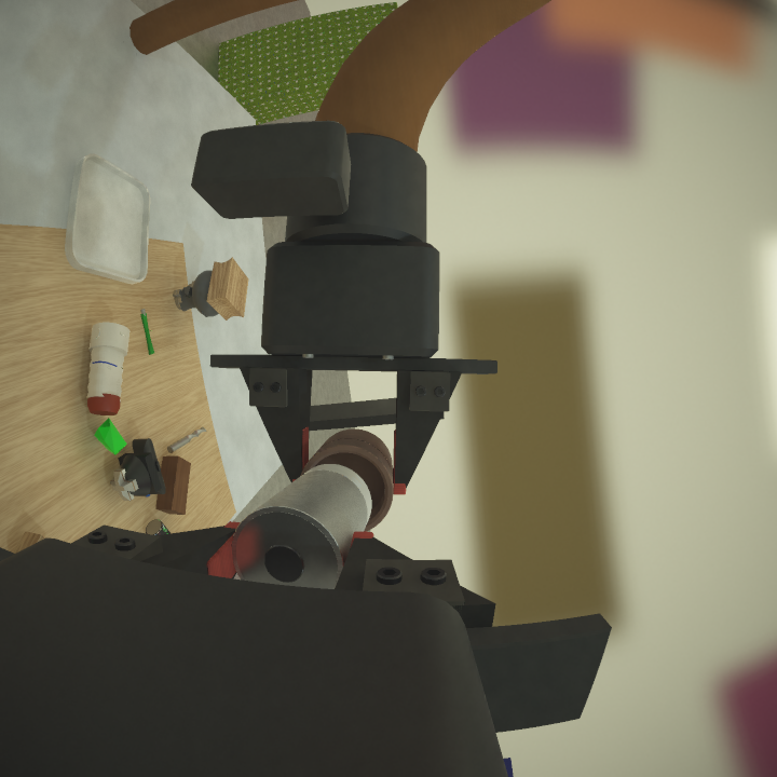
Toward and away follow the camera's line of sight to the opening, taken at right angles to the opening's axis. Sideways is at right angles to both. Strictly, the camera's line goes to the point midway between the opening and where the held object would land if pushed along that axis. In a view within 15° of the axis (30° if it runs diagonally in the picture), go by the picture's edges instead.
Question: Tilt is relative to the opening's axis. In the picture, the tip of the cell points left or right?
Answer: right
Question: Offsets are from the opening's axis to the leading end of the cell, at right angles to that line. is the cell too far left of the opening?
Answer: yes
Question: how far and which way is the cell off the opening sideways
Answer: 3 mm left
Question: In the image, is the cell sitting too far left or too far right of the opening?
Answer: Left
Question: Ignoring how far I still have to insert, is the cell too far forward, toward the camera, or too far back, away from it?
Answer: It's too far back.
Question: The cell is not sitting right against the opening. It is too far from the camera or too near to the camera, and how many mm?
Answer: Too far from the camera, by 3 mm.
